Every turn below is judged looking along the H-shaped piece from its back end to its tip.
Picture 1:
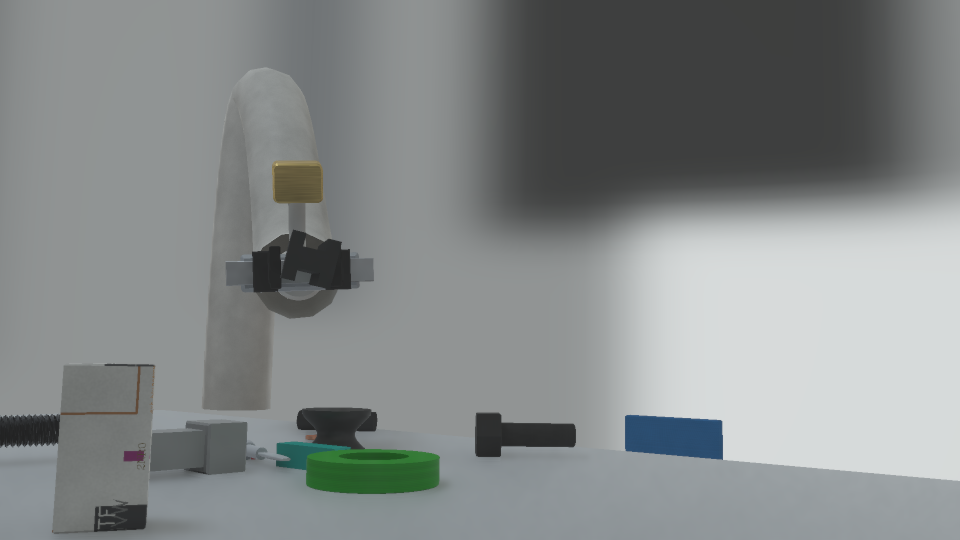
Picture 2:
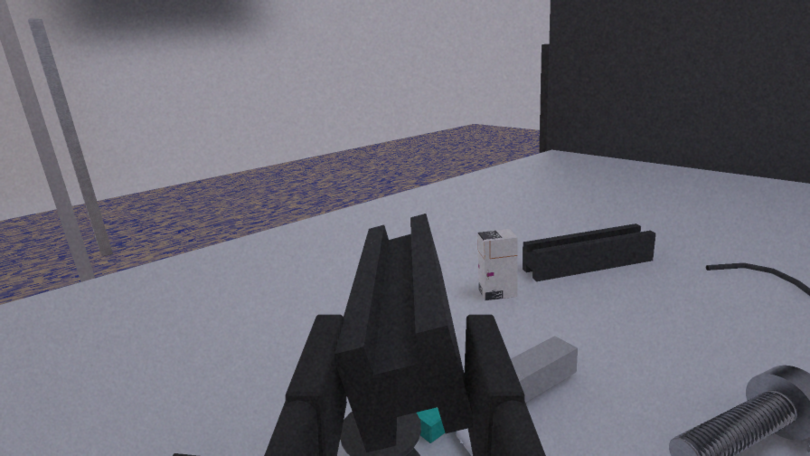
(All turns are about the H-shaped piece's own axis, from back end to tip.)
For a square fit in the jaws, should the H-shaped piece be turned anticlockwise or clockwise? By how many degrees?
16° clockwise
